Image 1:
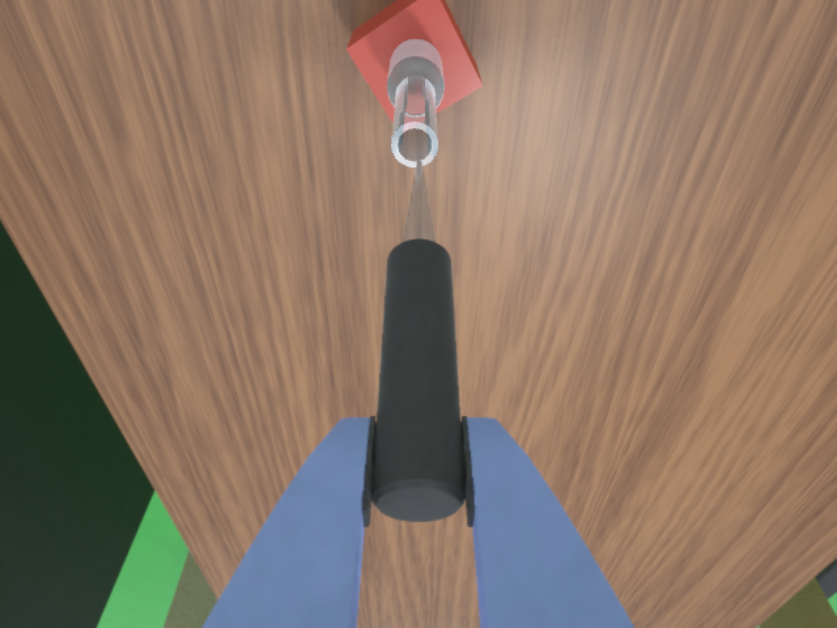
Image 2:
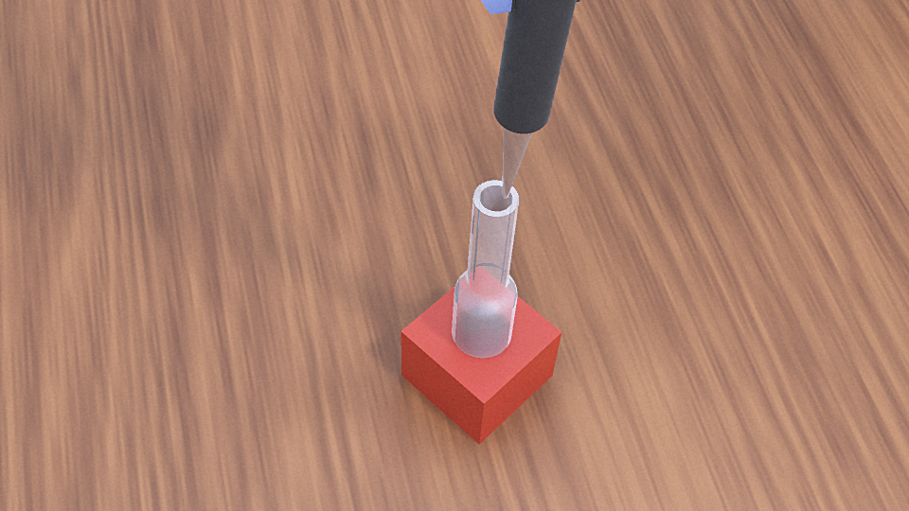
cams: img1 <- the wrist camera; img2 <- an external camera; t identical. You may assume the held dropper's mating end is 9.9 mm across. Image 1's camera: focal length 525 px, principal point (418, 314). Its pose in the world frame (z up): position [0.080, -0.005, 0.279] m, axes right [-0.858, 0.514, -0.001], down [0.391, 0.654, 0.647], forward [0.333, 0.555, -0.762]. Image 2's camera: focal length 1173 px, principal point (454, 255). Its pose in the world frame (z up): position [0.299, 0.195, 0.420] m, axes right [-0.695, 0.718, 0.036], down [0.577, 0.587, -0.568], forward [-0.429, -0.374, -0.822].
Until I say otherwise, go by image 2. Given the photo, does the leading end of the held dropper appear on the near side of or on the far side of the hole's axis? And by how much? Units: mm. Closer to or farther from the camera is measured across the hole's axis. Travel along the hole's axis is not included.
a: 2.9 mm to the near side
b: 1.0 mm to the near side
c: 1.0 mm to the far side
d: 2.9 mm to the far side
a

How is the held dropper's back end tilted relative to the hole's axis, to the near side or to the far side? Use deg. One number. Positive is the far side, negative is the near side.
-6

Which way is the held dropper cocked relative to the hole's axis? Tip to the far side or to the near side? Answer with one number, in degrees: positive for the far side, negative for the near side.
6

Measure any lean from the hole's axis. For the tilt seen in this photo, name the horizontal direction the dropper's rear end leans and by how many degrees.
Right, 2°

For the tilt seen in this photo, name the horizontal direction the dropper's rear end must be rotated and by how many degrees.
Left, 2°

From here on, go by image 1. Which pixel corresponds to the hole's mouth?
(414, 145)

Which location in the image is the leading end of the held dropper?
(419, 163)

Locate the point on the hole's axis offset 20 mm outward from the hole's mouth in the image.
(414, 173)

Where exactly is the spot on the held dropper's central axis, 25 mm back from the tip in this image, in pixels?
(419, 211)

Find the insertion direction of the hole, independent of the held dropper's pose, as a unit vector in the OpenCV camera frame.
[0.00, -0.65, 0.76]

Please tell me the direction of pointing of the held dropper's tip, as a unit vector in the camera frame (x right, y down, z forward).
[0.00, -0.73, 0.68]

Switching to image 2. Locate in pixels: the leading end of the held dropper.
(505, 195)

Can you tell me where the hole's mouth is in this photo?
(496, 198)

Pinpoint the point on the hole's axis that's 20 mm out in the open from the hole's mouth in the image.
(500, 159)

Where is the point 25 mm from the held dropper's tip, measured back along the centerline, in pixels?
(513, 152)

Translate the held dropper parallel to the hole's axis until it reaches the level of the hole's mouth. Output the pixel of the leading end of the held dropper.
(503, 206)

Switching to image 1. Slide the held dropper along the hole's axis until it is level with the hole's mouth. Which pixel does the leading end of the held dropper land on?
(419, 156)

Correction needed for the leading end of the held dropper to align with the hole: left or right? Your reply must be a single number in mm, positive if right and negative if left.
-1.5

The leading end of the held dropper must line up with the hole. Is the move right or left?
left
